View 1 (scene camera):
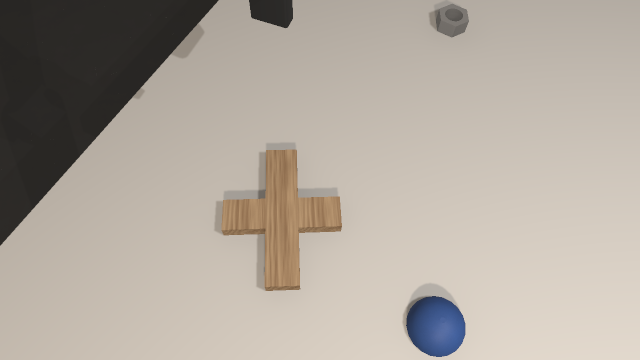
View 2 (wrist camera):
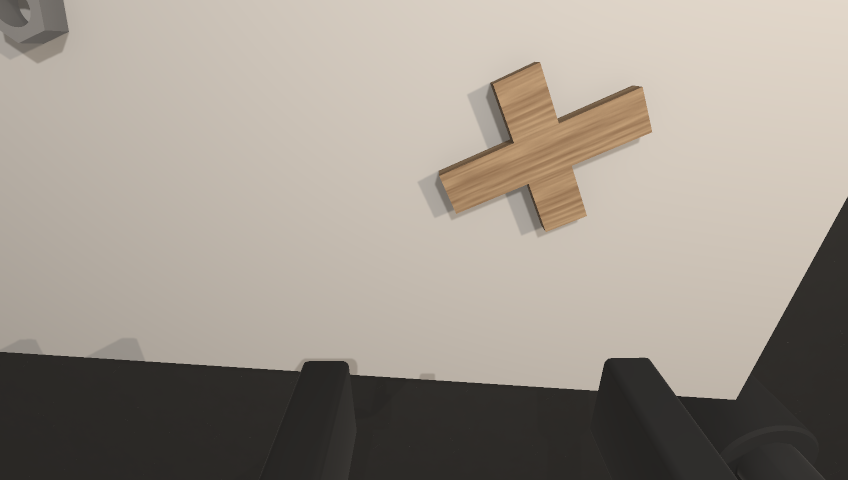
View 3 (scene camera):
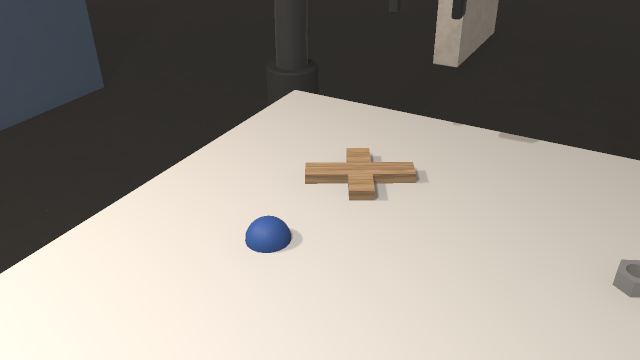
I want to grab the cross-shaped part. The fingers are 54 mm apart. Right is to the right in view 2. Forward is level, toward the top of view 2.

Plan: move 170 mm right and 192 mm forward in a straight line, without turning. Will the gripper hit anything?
No
